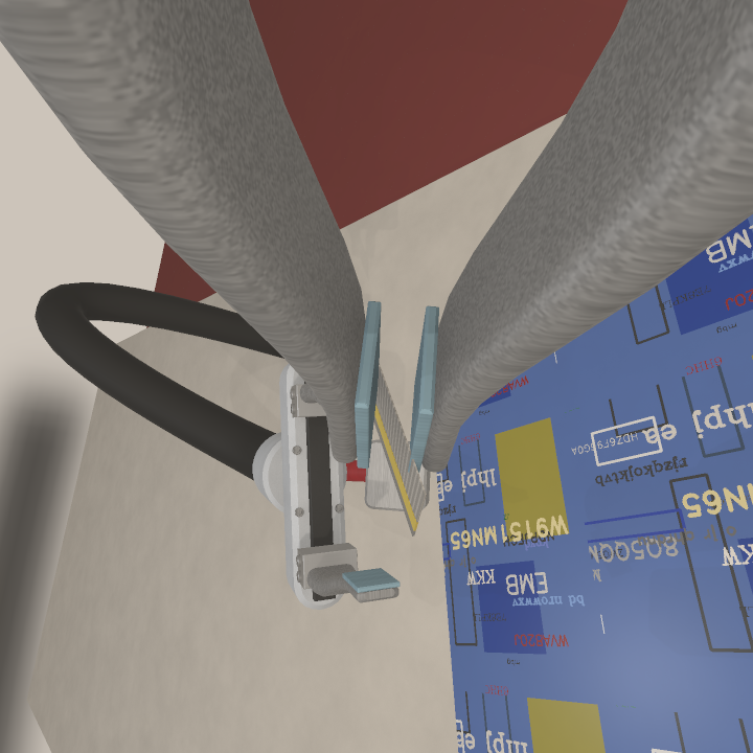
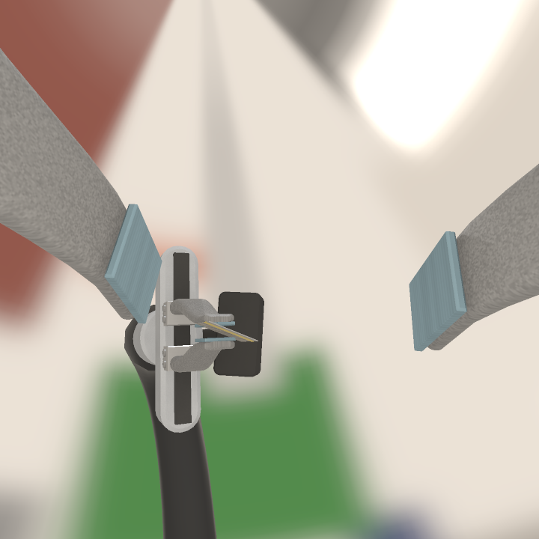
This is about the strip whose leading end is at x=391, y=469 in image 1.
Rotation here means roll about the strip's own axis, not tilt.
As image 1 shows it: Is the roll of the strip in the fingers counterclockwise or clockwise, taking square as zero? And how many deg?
counterclockwise, 23 deg
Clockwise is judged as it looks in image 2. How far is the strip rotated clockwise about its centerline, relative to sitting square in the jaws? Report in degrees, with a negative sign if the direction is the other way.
+23
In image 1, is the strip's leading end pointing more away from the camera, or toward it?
away
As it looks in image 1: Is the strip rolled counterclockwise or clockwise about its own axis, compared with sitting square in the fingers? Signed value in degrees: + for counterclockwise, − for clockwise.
+23
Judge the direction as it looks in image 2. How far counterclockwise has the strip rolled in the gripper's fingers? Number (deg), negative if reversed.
-23
